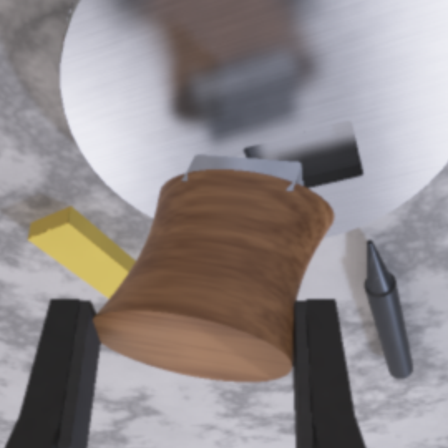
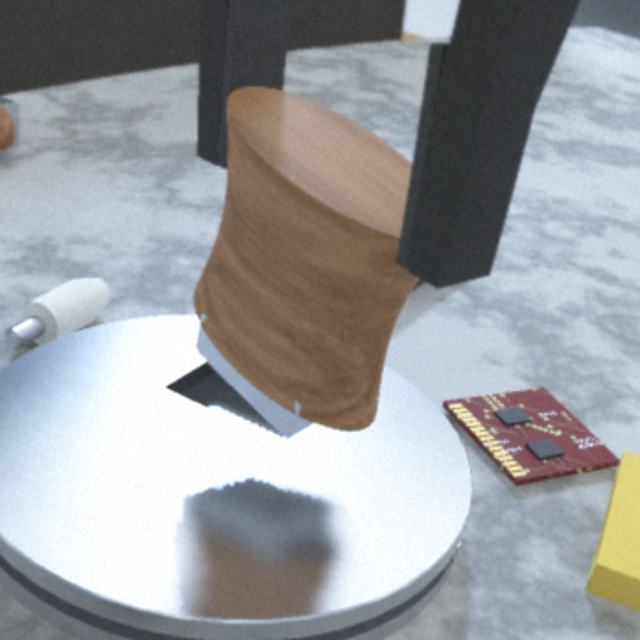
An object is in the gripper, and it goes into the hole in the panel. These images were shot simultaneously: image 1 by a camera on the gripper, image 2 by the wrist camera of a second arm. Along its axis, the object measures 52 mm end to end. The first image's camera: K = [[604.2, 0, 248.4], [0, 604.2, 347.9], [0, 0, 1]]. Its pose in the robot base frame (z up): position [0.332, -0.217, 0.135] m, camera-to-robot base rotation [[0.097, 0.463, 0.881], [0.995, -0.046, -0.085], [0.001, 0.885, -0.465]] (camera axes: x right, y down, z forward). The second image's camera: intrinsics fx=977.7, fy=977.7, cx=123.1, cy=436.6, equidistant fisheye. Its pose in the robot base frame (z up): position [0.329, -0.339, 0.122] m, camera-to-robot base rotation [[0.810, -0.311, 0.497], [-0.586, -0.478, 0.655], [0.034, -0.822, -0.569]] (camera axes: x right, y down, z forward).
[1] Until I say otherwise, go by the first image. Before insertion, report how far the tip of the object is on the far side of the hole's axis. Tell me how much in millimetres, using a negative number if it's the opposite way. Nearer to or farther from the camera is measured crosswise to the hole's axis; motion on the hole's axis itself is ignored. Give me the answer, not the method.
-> -7
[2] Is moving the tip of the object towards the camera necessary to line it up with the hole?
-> no
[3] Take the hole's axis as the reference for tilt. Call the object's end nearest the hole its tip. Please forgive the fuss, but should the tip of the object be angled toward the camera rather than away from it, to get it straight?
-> Yes
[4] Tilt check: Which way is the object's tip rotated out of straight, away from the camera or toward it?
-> The tip is rotated 7° away from the camera.
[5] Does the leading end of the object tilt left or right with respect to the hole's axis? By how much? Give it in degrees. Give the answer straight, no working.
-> 15 deg right
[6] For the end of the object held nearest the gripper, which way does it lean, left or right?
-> left
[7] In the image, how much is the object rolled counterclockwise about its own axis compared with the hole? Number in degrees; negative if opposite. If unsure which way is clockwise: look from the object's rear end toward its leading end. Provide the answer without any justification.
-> -11
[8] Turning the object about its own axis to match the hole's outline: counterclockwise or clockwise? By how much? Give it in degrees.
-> 11 deg counterclockwise
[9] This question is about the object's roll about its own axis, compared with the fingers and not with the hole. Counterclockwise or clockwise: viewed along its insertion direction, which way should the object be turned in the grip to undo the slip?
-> It should be turned clockwise in the grip.
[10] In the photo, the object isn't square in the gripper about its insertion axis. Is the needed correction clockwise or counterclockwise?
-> Clockwise
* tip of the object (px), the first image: (252, 186)
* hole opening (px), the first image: (304, 162)
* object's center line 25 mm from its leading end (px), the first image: (223, 256)
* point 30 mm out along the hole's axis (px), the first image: (310, 250)
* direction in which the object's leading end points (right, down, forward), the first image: [0.27, -0.80, 0.54]
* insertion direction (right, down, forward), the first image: [0.00, -0.89, 0.47]
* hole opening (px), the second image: (246, 394)
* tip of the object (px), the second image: (274, 376)
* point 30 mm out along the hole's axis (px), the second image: (260, 266)
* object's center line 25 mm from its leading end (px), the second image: (302, 281)
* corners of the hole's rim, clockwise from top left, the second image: (162, 387), (219, 353), (329, 401), (276, 442)
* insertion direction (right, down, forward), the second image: [-0.03, 0.82, 0.57]
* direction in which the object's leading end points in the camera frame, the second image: [-0.08, 0.62, 0.78]
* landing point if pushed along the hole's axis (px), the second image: (266, 435)
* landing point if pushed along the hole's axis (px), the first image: (252, 147)
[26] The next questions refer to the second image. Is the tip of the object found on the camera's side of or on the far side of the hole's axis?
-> camera's side
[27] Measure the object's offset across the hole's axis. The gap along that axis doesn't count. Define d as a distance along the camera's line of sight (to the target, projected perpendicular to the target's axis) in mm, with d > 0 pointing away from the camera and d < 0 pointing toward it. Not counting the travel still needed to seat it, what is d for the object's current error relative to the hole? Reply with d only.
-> -15
